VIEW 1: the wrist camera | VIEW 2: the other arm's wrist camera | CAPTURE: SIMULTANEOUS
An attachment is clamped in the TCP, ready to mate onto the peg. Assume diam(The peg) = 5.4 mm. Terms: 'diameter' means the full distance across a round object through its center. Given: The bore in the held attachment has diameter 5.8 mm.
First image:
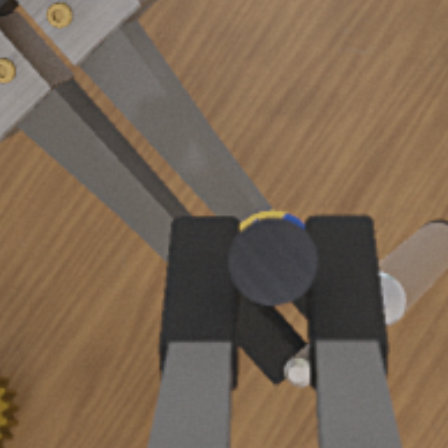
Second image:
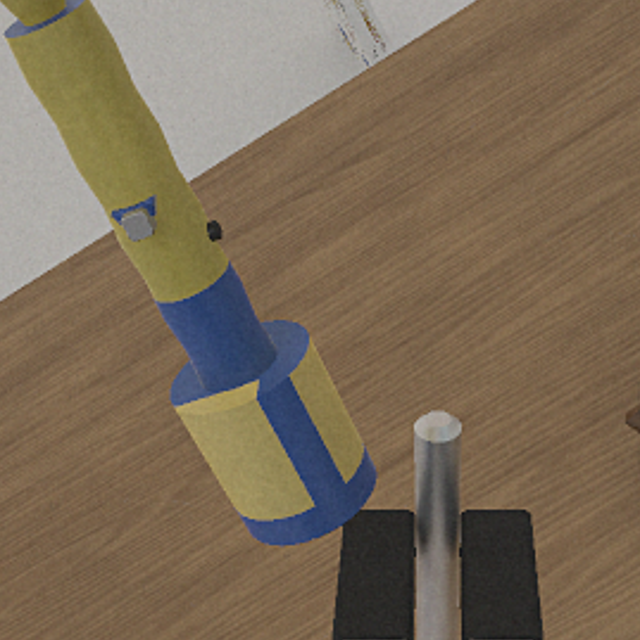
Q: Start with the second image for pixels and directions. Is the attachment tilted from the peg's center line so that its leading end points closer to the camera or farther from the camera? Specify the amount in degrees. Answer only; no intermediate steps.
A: Closer, 4.7 degrees
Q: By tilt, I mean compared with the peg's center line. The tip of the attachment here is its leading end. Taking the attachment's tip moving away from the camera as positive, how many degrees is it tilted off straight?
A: -4.7°
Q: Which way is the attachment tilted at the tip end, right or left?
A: Right
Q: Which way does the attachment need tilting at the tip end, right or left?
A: Left
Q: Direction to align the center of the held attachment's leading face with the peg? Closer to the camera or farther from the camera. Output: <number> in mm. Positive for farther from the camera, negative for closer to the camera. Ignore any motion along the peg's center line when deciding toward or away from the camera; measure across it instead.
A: +18
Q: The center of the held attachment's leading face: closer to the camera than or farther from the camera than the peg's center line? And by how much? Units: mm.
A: Closer, 18 mm
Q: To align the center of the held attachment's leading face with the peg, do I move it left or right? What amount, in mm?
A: Right, 13 mm
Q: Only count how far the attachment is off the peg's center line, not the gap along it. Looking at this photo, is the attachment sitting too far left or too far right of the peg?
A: It's sitting too far left.
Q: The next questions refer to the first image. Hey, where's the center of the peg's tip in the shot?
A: (296, 374)
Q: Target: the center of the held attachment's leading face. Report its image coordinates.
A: (272, 254)
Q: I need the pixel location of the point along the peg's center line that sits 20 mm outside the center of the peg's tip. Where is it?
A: (260, 407)
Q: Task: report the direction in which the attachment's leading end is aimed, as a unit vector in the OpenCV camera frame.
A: [0.01, 0.00, 1.00]
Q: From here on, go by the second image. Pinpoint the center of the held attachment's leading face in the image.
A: (312, 498)
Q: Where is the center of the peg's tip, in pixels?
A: (438, 418)
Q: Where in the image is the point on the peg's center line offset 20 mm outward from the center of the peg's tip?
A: (438, 264)
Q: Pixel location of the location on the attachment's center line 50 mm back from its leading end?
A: (48, 21)
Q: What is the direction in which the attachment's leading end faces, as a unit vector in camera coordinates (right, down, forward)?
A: [0.35, 0.72, 0.61]
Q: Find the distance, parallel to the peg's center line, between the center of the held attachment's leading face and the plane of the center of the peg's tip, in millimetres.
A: 5 mm
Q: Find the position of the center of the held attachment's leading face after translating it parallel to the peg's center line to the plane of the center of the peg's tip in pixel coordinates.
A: (315, 534)
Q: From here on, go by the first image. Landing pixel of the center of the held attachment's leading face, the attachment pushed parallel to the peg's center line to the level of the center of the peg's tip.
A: (281, 248)
